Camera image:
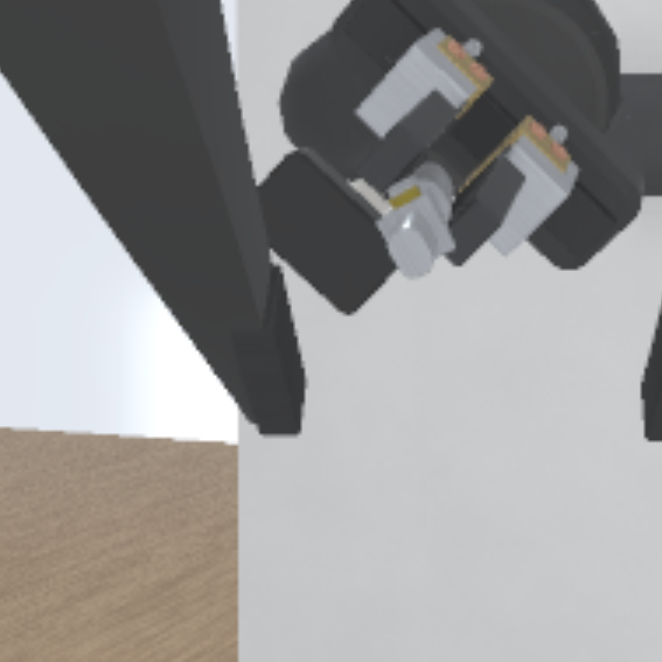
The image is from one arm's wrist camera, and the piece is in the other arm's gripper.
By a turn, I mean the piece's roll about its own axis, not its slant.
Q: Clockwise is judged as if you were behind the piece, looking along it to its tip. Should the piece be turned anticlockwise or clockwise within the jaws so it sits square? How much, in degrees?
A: clockwise, 18°
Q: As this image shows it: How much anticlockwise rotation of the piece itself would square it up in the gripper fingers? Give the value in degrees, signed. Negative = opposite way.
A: 18
